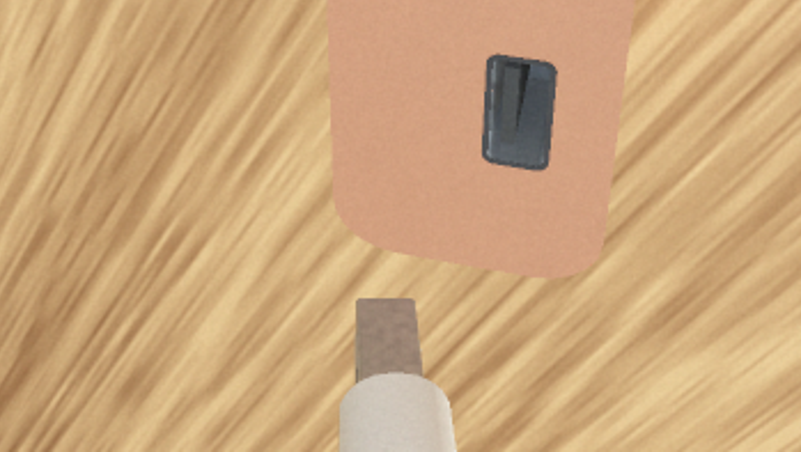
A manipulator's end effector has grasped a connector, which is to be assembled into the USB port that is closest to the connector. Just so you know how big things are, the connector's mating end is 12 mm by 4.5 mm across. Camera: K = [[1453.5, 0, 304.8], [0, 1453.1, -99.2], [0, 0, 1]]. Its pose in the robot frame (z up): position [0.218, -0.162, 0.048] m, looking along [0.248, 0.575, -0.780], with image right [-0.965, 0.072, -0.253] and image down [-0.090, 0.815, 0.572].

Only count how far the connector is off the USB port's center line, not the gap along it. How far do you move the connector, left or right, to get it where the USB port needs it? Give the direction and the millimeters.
6.3 mm right

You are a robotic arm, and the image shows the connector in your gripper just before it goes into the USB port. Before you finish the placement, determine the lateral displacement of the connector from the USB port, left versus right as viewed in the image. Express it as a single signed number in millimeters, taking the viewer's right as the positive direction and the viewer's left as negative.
-6.3 mm

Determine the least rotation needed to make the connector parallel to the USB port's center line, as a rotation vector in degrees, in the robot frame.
[-14, 15, 0]

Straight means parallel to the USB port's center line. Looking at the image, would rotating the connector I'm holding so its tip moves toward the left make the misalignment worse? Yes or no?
Yes

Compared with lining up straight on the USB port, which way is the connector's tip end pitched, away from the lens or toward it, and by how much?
Away from the lens, 17°

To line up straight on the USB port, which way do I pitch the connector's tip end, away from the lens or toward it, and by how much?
Toward the lens, 17°

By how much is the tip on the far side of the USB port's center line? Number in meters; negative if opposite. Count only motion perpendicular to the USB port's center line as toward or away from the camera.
0.0007

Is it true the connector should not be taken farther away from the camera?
Yes

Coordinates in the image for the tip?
x=383, y=361

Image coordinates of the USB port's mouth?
x=518, y=114

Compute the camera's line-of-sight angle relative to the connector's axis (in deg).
39°

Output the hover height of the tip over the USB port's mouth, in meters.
0.0293 m

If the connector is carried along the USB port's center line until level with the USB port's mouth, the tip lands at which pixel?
x=450, y=103

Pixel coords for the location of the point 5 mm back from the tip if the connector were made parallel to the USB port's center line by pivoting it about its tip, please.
x=369, y=416

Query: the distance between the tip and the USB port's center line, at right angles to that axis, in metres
0.0063 m

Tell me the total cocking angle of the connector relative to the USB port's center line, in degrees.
21°
